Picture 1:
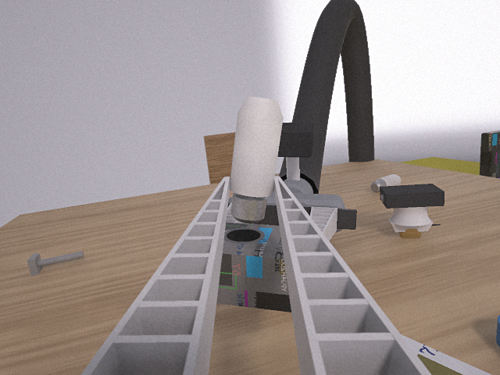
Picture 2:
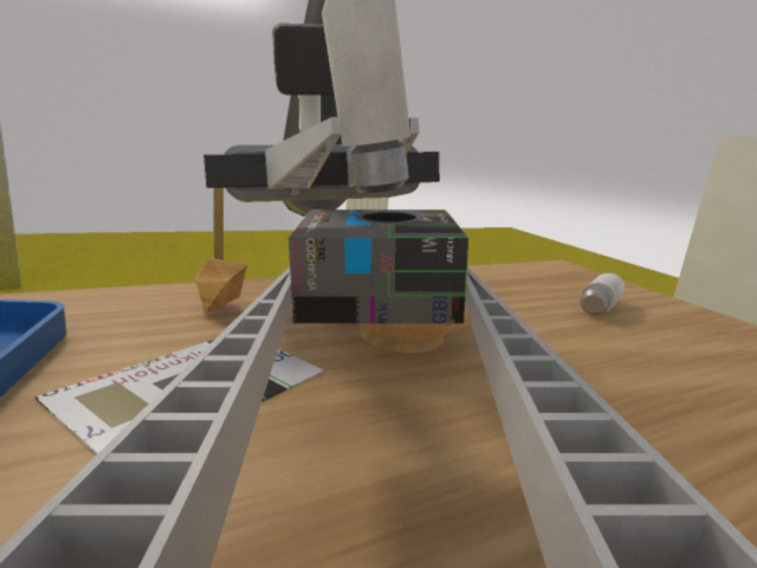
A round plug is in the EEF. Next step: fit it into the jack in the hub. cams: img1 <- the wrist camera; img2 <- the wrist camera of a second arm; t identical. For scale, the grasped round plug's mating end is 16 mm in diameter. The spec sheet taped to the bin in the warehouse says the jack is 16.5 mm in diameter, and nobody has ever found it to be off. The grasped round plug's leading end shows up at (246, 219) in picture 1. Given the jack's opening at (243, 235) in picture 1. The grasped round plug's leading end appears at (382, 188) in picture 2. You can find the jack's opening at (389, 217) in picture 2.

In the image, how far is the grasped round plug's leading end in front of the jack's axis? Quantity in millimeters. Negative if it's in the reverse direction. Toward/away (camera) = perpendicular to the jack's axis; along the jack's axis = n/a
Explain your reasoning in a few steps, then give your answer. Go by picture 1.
Picture 1: tip at (246, 219), jack at (243, 235)
Picture 2: tip at (382, 188), jack at (389, 217)
Let g be the gap along the axis, d the offset away from picture 1's camera, and s the offset to the right in picture 1
s ≈ 1.7 mm
In picture 1 it looks 7.4 mm out along the axis: 0.93 g + 0.37 d = 7.4
In picture 2 it looks 8.3 mm out along the axis: 0.98 g - 0.17 d - 0.05 s = 8.3
Solving: g = 8.4 mm, d = -1.0 mm
=> 1.0
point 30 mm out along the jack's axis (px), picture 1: (242, 174)
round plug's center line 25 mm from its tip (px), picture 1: (253, 167)
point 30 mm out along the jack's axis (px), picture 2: (389, 112)
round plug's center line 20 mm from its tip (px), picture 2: (373, 119)
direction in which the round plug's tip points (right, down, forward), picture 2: [0.14, 0.94, 0.33]
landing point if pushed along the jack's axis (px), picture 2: (382, 216)
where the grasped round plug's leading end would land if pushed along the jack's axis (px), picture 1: (247, 236)
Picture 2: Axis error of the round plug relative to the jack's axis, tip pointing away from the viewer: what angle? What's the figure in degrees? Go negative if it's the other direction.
1
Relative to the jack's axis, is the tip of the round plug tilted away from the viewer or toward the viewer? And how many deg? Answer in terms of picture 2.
1° away
